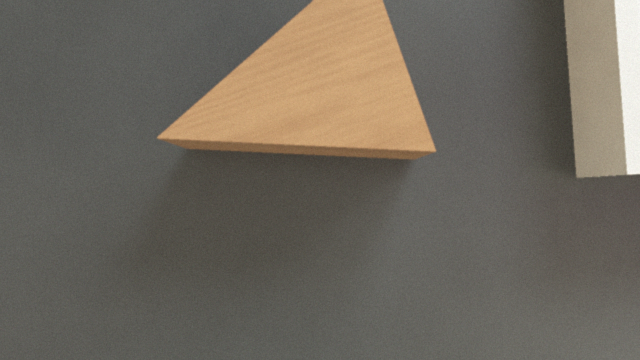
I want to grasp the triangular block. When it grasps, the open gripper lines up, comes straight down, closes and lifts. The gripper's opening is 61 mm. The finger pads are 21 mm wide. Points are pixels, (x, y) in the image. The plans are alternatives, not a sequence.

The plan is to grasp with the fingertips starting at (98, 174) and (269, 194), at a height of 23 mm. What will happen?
The fingers miss it, and close on air.

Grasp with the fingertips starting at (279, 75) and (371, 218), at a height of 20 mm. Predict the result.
A finger hits the triangular block on the way in.

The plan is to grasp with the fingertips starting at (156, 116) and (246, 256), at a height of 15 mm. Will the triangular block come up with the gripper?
Yes.

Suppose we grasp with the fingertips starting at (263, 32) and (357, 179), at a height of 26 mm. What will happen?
It's held firmly, and lifts cleanly.

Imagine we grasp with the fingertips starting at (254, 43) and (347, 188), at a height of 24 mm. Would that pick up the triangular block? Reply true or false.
true
